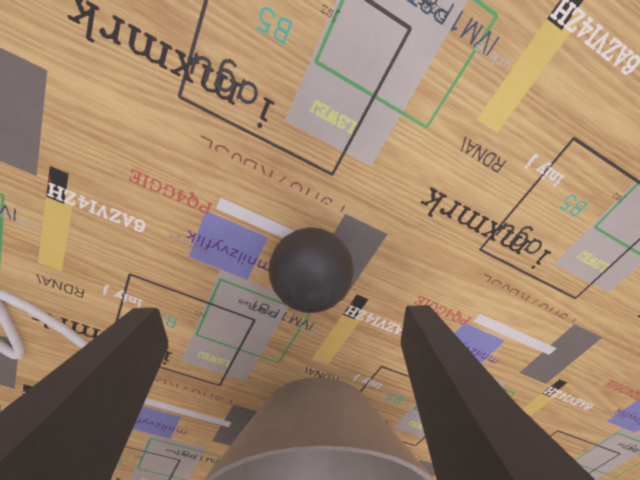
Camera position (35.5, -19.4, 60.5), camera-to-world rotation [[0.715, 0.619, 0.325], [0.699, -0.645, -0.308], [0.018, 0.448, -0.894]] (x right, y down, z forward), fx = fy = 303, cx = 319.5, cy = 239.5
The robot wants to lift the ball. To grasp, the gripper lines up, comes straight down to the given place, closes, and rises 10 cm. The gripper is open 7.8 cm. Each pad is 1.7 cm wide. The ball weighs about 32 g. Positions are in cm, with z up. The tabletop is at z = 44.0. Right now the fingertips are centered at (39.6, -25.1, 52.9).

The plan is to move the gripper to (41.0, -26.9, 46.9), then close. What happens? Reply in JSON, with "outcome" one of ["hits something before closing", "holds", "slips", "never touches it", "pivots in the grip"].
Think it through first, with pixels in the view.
Open fingertips: (217, 278) and (362, 277)
Their height above the table: 2.9 cm
Way in: clear.
The fingers overlap it by 1.8 cm from their tips.
Width at the pads: 4.4 cm
Once gripped, the pads press on it about 10° from head-on.
Weight: about 32 g
Center of mass: (311, 269), 0.2 cm horizontally from the middle of where it's gripped
The pads can hold that.
Answer: {"outcome": "holds"}
